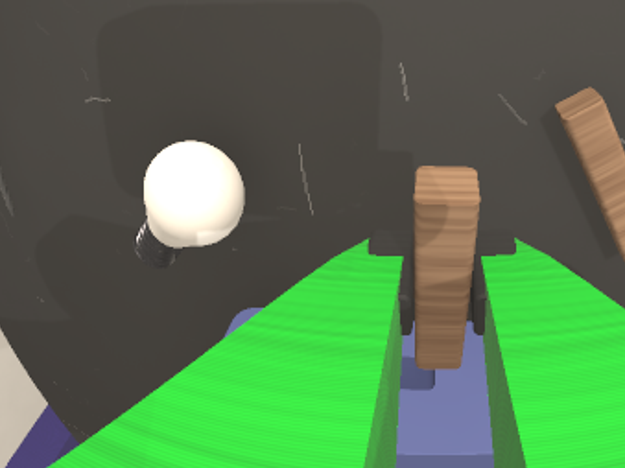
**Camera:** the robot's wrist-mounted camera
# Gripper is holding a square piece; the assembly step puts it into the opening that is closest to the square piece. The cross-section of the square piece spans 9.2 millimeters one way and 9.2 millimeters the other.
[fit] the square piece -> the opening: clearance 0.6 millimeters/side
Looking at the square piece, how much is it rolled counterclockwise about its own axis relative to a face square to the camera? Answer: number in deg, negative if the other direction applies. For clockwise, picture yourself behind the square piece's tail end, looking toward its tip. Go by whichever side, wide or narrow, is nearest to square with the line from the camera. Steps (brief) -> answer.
Across its tip, its midline runs from (415, 351) to (460, 351)
Square to the camera, that would run from (415, 350) to (460, 352)
So it's rolled about 2° counterclockwise
So: 2
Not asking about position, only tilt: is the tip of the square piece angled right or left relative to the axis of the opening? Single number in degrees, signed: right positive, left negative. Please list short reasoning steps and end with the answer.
Tip at (438, 351)
30 mm back along its center line: (443, 257)
If it were straight, that would be at (438, 241)
The difference has a component of 3.9 px right
At about 6.02 px/mm, that's 3.9 / 6.02 = 0.6 mm
Its tail end leans asin(0.6 / 30) = 1° that way, so its tip points left
So: -1
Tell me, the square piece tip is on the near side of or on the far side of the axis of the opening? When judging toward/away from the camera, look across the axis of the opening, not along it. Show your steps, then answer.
Tip at (438, 351), opening at (412, 373)
Gap along the axis ≈ 14.2 mm
Pushed straight in, it lands at (438, 388)
Its miss has a component of 15.9 px to the near side
Scale that way ≈ 3.27 px/mm
Offset = 15.9 / 3.27 = 4.9 mm
So: Near side
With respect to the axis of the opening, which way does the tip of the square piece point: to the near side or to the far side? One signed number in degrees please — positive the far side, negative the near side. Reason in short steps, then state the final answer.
If it were straight, the square piece would be seen about 39° from end-on
It's seen about 32° from end-on
Its tail end leans 39 - 32 = 7° to the near side, so its tip points to the far side
So: 7
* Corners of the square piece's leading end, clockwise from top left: (416, 333), (460, 334), (461, 369), (415, 369)
